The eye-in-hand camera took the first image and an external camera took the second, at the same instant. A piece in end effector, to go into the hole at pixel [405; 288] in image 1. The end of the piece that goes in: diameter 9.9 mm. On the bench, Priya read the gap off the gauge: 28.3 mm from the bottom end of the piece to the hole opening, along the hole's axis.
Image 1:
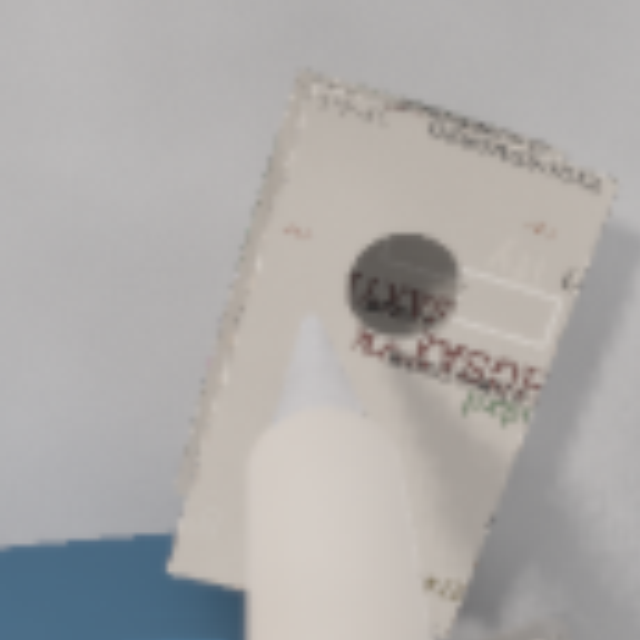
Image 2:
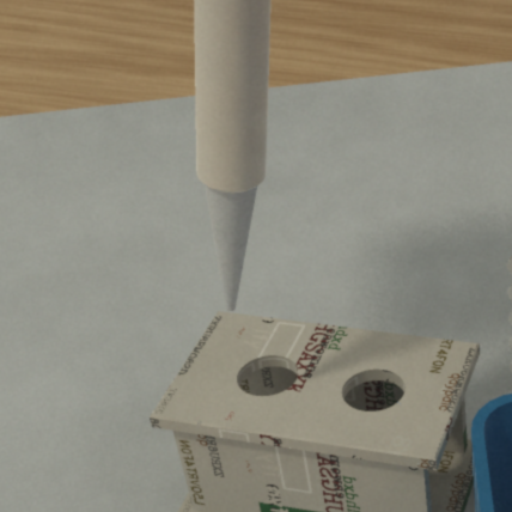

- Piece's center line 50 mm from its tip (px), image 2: (232, 79)
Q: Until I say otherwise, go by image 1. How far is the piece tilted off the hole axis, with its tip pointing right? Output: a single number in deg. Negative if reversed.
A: 1
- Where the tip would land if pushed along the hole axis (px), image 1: (298, 270)
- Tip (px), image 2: (230, 308)
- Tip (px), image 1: (311, 324)
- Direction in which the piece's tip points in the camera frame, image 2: [-0.11, 0.77, 0.63]
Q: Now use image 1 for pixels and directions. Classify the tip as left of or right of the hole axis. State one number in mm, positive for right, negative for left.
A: -12
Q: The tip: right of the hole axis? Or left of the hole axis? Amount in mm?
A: Left, 12 mm
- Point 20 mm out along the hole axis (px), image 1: (426, 326)
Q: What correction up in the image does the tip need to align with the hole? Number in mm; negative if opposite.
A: -3
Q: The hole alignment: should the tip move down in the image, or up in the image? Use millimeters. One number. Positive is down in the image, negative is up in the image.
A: 3
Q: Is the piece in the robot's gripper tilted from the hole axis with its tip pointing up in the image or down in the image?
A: Up
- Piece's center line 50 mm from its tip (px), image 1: (335, 605)
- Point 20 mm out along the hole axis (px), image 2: (253, 302)
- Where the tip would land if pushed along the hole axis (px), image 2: (252, 414)
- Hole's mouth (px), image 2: (267, 375)
